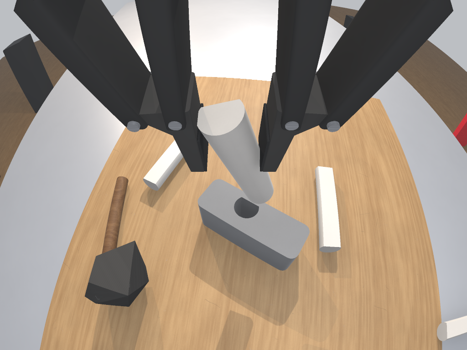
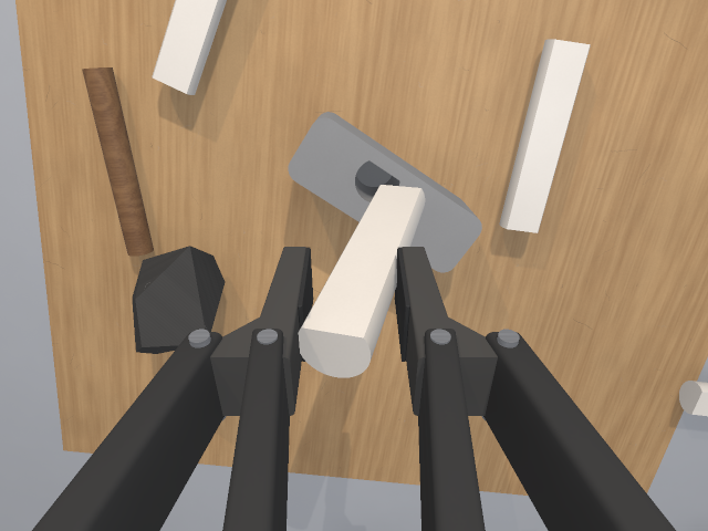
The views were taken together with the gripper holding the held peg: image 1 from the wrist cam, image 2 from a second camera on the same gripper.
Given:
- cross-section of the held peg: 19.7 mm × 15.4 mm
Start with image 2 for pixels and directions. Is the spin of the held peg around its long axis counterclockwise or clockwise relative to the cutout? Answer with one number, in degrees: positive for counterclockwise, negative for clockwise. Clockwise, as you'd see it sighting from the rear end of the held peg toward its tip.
+33
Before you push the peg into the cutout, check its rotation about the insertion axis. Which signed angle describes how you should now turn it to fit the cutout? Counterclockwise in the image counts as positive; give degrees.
-33°
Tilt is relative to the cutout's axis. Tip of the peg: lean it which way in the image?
Left
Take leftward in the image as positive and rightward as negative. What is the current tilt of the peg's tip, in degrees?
-16°
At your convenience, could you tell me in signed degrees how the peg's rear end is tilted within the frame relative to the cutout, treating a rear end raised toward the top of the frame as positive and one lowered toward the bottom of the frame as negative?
-12°
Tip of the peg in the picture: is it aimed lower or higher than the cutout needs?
higher
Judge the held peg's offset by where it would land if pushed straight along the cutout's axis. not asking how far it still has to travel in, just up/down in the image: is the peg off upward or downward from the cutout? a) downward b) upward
a
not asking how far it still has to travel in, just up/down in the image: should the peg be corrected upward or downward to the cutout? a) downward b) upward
b
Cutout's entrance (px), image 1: (246, 207)
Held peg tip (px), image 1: (259, 190)
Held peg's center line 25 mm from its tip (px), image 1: (252, 176)
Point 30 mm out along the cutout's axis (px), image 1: (248, 186)
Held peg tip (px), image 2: (400, 199)
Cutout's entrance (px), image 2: (377, 181)
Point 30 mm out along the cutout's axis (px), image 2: (380, 197)
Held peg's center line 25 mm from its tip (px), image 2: (386, 229)
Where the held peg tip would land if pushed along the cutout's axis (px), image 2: (395, 185)
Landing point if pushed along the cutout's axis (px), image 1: (256, 208)
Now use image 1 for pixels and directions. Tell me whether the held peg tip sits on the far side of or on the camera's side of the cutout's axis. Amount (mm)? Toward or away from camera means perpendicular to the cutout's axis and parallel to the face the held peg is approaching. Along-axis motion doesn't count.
0.4 mm to the camera's side
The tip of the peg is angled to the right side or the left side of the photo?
It is angled to the right side.
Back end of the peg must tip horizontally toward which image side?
Right
